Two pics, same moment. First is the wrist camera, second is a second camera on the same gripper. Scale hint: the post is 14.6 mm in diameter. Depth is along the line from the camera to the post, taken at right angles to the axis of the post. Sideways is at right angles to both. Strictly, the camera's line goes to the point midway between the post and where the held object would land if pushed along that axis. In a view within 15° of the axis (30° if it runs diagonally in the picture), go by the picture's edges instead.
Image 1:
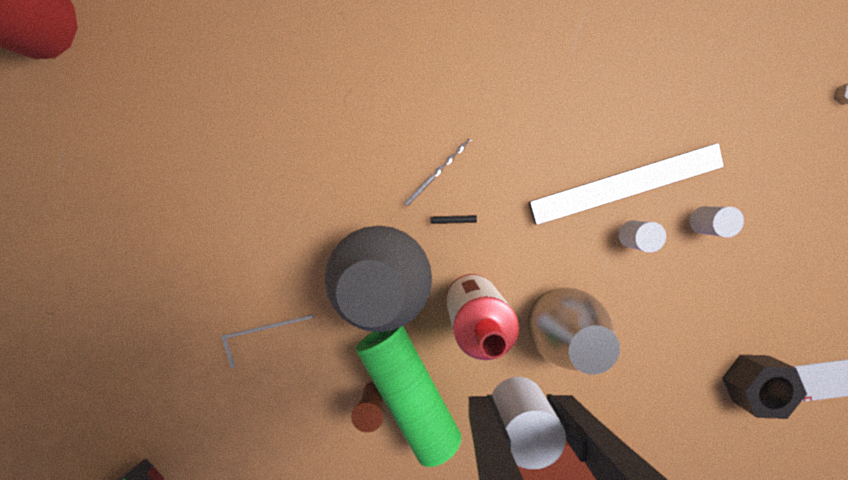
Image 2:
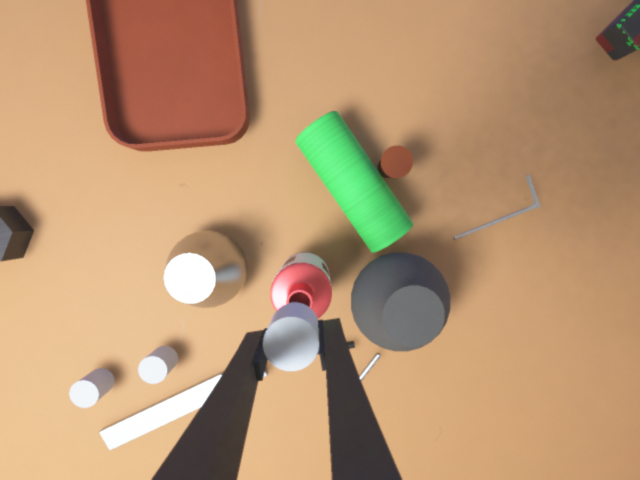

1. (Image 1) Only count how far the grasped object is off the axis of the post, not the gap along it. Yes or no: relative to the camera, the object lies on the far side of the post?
Yes
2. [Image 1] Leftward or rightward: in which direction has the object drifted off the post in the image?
Leftward
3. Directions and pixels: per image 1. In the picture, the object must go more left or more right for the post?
More right
